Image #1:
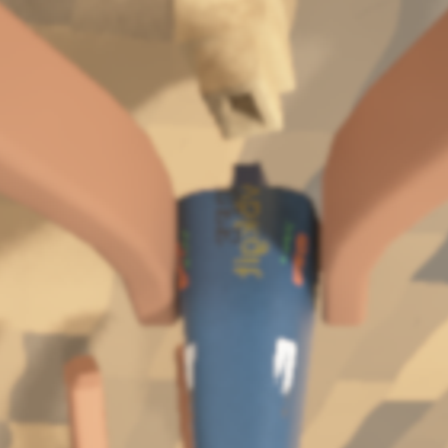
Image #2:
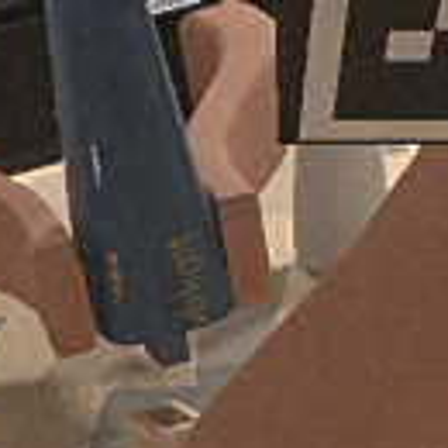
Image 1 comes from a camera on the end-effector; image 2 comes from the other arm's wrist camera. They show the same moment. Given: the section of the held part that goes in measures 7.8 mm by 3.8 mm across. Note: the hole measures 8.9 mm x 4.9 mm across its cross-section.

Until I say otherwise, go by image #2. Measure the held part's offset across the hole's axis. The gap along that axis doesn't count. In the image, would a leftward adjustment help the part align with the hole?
Yes
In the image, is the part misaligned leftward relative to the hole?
No
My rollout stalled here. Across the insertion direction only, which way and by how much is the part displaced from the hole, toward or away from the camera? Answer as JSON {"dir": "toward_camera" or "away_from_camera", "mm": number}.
{"dir": "toward_camera", "mm": 1.7}
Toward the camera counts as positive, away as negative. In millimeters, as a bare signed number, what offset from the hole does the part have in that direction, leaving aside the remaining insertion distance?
1.7
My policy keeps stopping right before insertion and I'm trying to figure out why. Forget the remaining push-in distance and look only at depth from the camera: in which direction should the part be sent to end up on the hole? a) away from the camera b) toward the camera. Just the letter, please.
a
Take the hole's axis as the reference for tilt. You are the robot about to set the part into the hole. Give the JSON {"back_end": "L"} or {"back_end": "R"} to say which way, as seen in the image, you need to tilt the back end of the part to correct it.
{"back_end": "R"}
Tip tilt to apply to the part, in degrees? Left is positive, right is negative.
+5°
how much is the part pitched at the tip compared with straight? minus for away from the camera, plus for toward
-6°
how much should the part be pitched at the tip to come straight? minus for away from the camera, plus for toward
+6°
